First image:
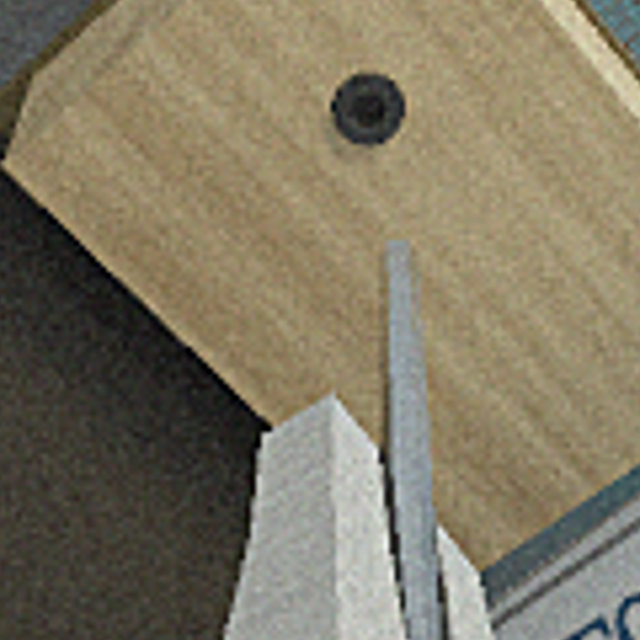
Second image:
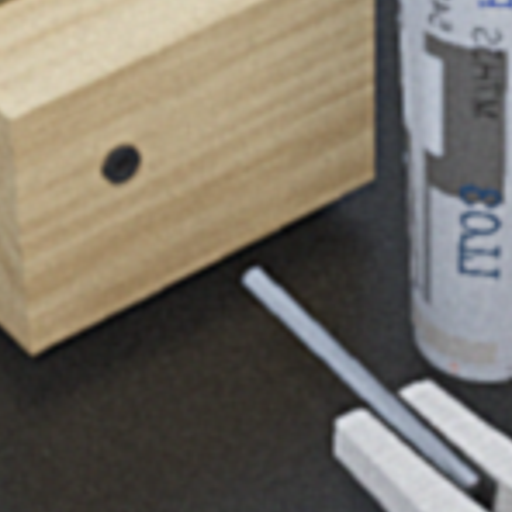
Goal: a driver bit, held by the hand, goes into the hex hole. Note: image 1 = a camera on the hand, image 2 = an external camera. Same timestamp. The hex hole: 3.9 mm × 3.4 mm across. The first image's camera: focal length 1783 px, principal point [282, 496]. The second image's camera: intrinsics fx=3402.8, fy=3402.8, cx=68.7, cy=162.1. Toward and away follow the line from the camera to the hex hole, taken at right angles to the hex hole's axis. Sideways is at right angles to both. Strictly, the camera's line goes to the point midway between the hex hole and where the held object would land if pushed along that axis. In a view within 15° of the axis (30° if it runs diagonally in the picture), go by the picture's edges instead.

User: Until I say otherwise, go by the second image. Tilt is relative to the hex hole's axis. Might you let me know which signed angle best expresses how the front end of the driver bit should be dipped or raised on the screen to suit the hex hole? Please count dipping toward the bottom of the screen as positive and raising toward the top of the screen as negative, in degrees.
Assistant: +2°
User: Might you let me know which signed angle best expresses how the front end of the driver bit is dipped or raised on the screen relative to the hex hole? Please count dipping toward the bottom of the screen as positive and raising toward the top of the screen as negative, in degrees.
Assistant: -2°
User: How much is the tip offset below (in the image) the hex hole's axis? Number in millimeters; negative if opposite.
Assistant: -0.5
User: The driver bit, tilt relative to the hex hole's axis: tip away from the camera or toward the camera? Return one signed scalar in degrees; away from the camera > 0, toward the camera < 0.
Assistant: -2
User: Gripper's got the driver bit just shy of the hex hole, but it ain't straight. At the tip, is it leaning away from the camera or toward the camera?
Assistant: Toward
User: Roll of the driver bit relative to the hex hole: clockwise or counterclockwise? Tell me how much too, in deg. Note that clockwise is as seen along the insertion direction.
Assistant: Can't tell exactly from this view: probably between 32 degrees clockwise and 6 degrees counterclockwise. I'd look again from closer, or from another side.
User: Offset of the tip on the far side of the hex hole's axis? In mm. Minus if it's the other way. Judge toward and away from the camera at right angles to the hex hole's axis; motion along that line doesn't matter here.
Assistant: -1.8
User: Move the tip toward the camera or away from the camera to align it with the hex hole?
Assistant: Away
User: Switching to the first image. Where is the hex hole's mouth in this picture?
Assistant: [368, 112]
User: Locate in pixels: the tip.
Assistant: [398, 254]
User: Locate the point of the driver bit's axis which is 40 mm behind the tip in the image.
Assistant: [409, 543]
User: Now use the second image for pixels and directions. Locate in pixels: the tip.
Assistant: [251, 276]
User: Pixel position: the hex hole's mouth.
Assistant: [123, 166]
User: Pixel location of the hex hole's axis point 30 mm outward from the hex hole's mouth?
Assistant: [232, 264]
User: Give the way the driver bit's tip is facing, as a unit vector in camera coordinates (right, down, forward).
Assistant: [-0.56, -0.55, 0.61]
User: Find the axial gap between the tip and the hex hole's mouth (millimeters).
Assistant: 35.6 mm
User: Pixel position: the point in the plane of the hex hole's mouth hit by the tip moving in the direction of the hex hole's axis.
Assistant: [120, 159]
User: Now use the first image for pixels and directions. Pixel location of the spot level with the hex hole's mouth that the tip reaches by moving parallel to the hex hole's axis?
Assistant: [379, 97]
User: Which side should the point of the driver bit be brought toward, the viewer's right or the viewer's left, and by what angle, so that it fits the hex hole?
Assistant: The viewer's left, 2°
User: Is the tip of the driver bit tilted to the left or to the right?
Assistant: The tip is tilted to the right.
